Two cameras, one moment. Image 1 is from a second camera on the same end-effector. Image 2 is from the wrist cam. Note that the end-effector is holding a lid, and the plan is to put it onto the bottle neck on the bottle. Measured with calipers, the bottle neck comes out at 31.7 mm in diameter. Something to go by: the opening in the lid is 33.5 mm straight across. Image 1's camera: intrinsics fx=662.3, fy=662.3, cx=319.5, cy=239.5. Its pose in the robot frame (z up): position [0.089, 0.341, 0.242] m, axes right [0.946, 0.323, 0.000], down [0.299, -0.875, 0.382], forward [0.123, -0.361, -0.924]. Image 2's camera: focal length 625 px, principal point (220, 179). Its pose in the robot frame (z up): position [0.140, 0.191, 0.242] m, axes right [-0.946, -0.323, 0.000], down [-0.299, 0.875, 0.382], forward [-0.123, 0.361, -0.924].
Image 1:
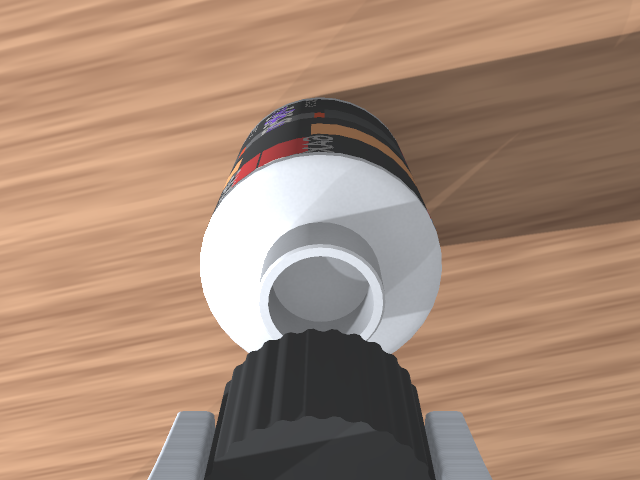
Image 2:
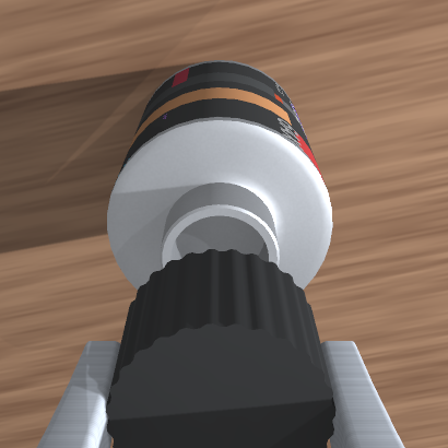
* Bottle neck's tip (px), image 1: (321, 304)
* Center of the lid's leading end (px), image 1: (320, 414)
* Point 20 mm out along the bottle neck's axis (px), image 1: (321, 347)
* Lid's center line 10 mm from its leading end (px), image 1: (320, 449)
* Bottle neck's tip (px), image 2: (219, 260)
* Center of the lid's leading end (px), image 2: (220, 332)
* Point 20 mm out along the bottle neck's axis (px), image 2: (219, 303)
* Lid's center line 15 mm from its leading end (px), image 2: (220, 381)
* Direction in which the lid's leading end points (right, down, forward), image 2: [-0.01, -0.37, 0.93]
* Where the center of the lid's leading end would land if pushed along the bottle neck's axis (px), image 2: (220, 245)
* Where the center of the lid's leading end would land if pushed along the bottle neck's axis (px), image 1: (320, 320)
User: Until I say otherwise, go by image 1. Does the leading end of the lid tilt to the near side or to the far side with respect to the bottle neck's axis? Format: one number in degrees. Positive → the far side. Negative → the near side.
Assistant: -1
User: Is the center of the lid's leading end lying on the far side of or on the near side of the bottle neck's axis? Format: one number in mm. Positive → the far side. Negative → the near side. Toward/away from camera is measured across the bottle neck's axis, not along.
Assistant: +4
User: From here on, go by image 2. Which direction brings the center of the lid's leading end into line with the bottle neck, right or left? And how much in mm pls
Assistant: 0 mm
